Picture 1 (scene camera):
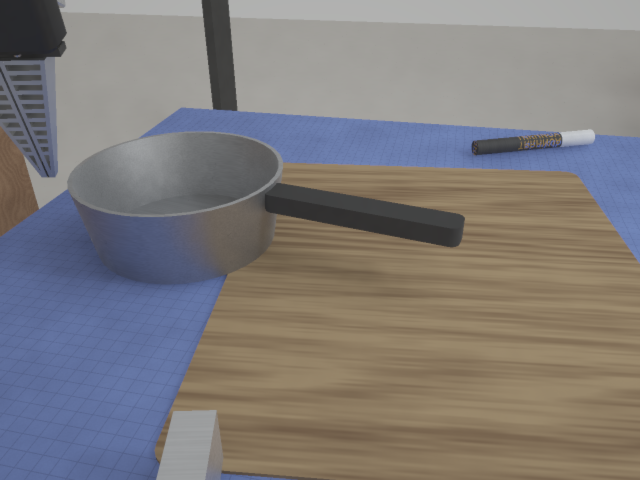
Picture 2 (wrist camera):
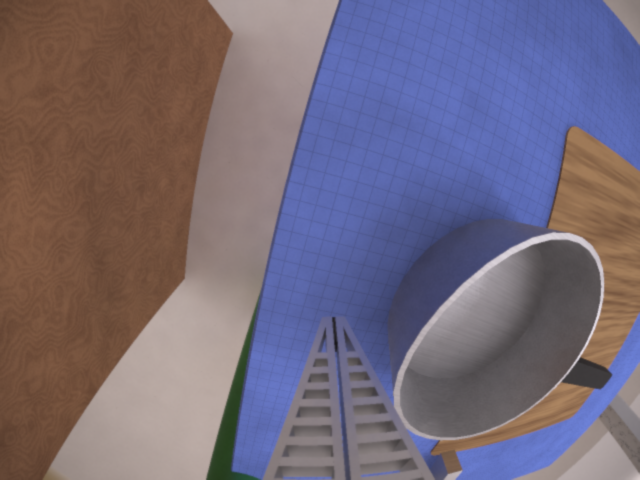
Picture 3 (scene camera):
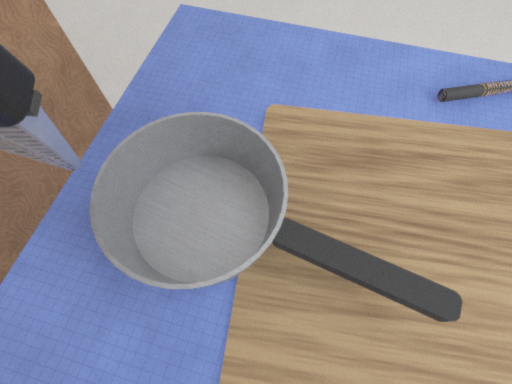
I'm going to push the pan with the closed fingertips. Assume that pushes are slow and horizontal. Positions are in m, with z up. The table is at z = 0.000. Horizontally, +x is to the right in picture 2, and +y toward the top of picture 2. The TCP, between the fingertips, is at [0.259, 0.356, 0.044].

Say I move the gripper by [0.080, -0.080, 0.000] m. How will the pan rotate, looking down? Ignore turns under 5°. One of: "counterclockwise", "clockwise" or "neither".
counterclockwise

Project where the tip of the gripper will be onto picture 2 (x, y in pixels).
[443, 404]
